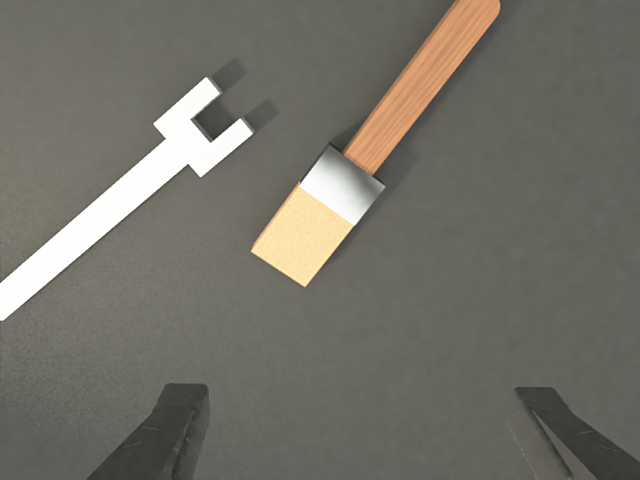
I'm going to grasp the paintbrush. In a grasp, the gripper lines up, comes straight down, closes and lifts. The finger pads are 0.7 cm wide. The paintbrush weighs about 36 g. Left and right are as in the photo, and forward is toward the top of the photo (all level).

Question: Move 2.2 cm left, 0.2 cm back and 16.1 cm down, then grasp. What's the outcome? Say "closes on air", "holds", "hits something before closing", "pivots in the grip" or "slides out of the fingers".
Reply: hits something before closing

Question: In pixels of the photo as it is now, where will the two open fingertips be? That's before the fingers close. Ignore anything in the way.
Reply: (234, 204) and (350, 206)

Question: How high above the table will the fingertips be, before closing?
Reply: 0.6 cm

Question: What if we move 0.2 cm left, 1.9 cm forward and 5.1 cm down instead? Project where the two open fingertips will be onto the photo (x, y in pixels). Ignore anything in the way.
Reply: (234, 234) and (443, 237)

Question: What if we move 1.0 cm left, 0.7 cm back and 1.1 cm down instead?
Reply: (179, 397) and (444, 399)

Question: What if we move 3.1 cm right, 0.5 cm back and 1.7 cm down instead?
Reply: (352, 371) and (603, 374)

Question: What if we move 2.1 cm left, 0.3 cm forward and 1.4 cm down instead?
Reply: (131, 351) and (397, 354)
